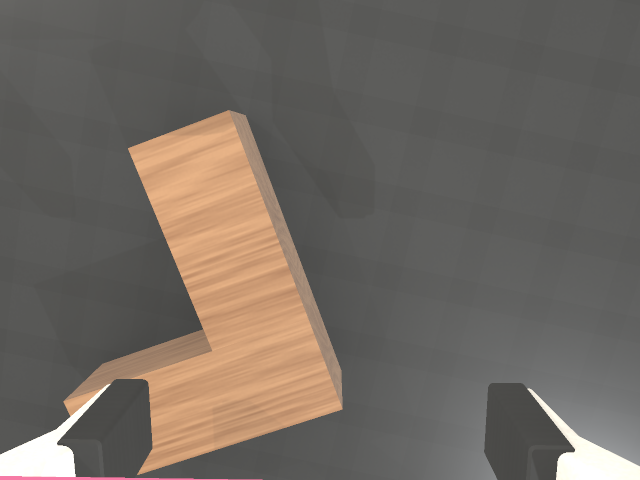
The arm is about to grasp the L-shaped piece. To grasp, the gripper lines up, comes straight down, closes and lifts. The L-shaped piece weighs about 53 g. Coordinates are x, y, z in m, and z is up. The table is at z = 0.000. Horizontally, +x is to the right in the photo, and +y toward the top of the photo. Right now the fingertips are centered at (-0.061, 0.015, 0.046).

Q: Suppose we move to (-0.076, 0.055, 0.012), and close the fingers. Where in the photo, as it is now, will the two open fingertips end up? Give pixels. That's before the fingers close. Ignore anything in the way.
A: (129, 223) and (403, 223)

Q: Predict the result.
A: It's held firmly, and lifts cleanly.

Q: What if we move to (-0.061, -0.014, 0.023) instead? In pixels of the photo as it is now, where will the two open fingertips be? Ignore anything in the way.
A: (183, 471) and (456, 475)

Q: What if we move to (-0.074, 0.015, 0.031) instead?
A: (121, 385) and (418, 388)

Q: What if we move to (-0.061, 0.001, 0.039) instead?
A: (164, 453) and (474, 457)

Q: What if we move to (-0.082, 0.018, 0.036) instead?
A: (80, 385) and (388, 388)

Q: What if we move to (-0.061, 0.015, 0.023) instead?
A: (178, 373) and (462, 376)
